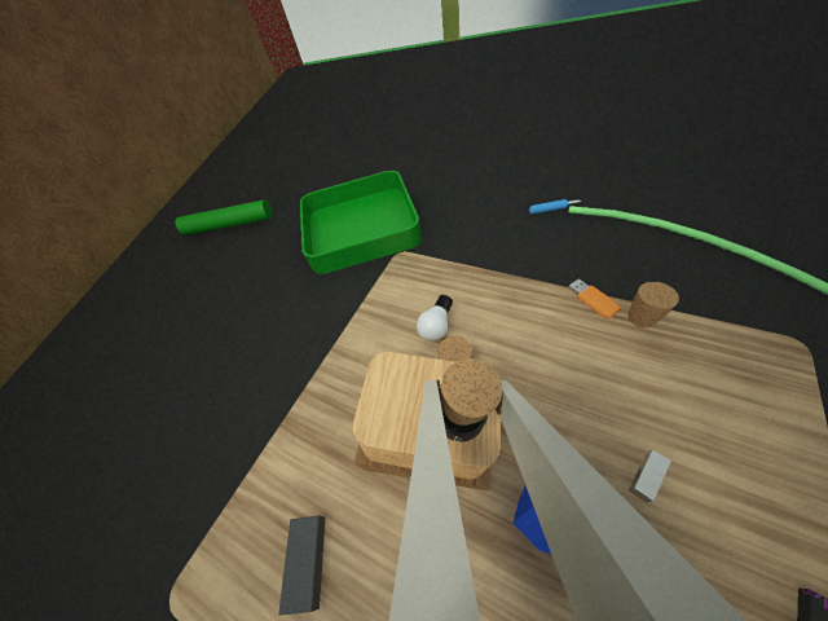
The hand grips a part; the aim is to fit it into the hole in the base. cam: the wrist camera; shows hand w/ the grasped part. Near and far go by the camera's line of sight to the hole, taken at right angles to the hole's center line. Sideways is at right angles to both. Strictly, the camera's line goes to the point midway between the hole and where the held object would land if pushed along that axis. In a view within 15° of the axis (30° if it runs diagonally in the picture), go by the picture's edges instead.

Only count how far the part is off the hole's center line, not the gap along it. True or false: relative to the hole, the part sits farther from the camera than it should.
False
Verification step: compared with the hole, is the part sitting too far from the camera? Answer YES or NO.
NO
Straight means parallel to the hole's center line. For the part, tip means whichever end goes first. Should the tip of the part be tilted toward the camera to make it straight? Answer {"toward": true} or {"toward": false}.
{"toward": true}
